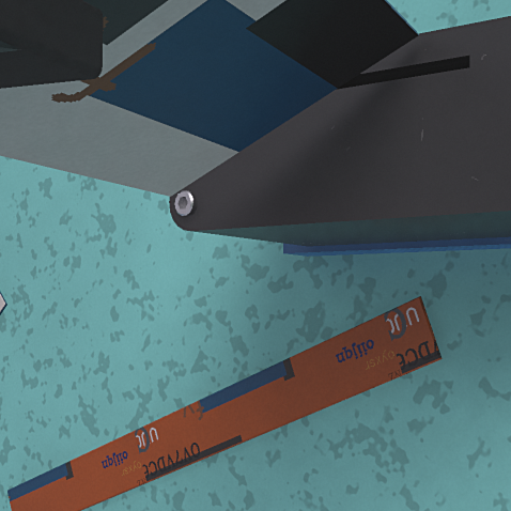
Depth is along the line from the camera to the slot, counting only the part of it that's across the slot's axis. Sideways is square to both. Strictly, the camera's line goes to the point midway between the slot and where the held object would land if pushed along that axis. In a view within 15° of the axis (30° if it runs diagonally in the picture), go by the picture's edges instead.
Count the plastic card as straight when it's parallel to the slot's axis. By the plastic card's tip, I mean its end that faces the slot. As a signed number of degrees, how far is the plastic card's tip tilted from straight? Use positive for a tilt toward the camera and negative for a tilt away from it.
-11°
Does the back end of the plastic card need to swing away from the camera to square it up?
Yes
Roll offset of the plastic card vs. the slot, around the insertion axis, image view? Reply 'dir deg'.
ccw 28
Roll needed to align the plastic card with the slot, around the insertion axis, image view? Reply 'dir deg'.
cw 28
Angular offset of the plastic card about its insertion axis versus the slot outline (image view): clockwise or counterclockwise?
counterclockwise
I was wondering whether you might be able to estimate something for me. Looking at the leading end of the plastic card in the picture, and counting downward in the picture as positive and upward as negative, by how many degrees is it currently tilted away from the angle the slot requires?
+5°
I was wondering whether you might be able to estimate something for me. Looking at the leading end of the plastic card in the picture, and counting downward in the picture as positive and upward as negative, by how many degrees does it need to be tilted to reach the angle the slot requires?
-5°
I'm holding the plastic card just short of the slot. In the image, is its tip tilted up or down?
Down
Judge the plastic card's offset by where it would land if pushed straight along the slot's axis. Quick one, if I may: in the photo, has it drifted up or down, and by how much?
Down, 8 mm
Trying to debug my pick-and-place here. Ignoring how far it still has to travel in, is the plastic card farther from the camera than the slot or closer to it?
Farther
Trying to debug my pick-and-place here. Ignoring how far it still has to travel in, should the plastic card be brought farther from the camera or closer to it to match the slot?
Closer
